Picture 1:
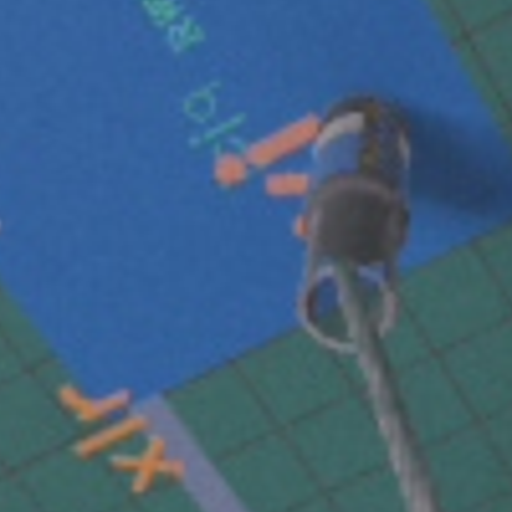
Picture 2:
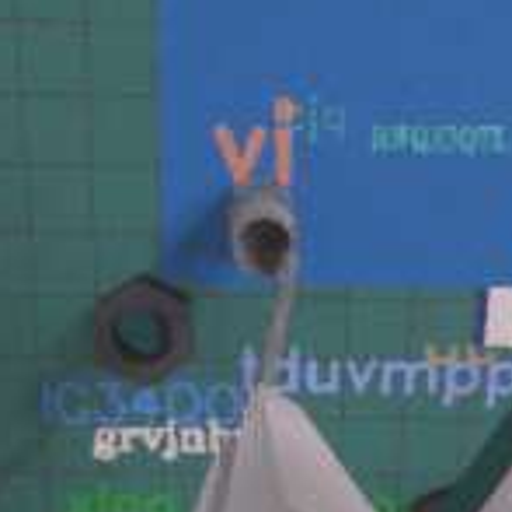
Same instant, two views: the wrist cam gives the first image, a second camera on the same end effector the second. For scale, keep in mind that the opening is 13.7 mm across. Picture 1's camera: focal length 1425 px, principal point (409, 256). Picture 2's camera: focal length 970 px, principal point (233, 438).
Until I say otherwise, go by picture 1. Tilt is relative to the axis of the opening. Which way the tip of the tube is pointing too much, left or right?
It points too much to the left.

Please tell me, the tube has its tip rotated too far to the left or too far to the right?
Too far to the left.

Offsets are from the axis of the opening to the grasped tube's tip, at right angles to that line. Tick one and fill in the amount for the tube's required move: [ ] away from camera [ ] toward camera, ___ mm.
Away from camera, 7 mm

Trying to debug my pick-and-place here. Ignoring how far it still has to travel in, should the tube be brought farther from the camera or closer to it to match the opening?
Farther
